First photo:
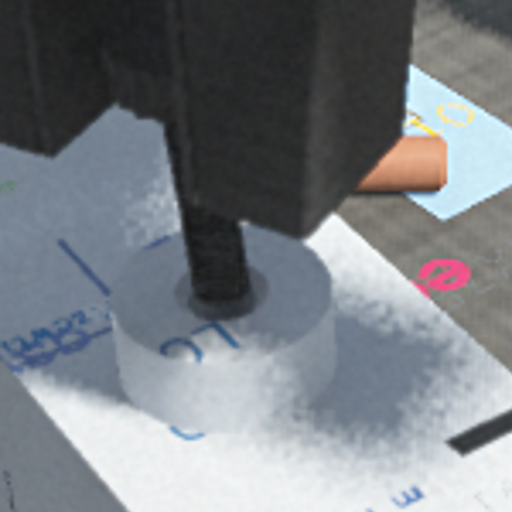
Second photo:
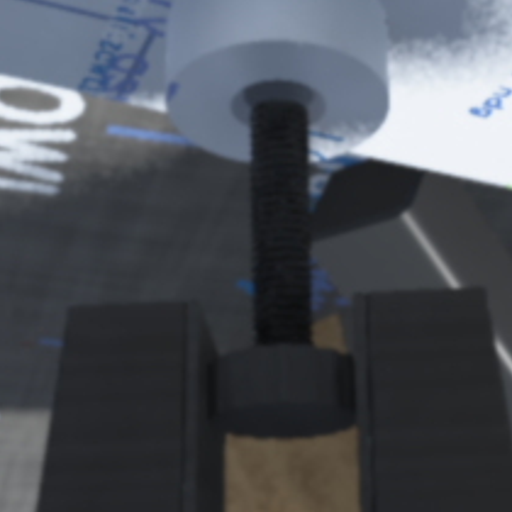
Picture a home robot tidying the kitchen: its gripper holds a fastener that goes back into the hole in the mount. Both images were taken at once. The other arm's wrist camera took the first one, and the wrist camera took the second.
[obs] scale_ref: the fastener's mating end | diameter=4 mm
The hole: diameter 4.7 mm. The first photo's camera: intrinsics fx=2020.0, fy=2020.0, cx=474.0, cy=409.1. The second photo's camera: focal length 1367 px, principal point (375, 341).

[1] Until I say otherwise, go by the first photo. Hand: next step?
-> Tilt the fastener's back end 3° right and 4° to the far side, pivoting on its tip. Then guide it straight in.
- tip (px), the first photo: (221, 287)
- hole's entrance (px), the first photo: (221, 290)
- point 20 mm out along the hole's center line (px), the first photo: (199, 33)
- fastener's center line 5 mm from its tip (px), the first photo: (212, 232)
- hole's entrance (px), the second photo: (278, 106)
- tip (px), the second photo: (279, 111)
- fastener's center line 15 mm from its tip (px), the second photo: (282, 325)
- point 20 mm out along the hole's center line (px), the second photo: (280, 387)
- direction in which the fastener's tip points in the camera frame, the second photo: [-0.04, -0.95, 0.30]
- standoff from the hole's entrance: 0 mm
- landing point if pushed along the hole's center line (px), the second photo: (279, 107)
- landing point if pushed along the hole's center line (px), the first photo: (222, 291)
